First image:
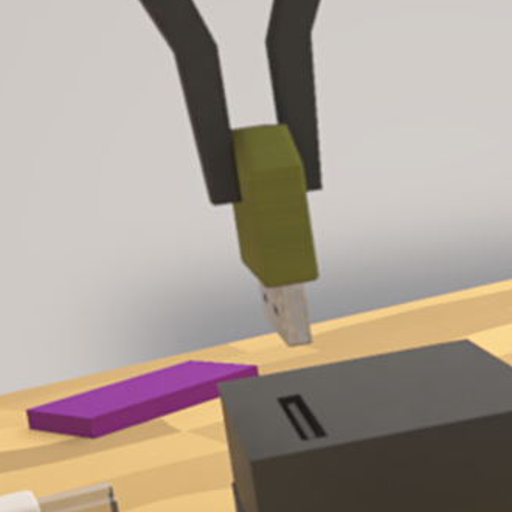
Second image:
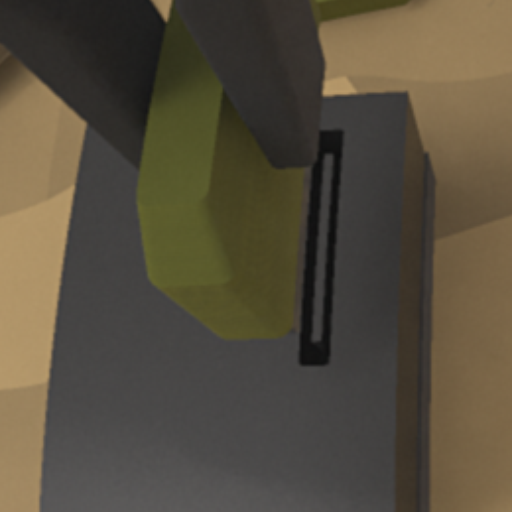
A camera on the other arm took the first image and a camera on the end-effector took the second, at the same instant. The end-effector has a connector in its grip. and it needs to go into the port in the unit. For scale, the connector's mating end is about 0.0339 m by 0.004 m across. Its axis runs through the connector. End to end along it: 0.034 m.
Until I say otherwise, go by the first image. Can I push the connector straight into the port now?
Yes. It's lined up and straight, so guide it straight in.
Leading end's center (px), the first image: [286, 329]
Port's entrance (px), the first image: [300, 415]
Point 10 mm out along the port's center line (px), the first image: [291, 358]
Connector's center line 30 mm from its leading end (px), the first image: [259, 150]
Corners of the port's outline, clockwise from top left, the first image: [275, 398], [299, 393], [328, 436], [301, 441]
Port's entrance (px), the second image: [320, 241]
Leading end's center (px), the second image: [292, 197]
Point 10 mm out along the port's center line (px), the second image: [302, 212]
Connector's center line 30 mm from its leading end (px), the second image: [209, 64]
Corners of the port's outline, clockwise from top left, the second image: [315, 130], [344, 128], [329, 365], [298, 366]
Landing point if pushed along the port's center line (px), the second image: [321, 242]
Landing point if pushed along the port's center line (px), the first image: [300, 415]
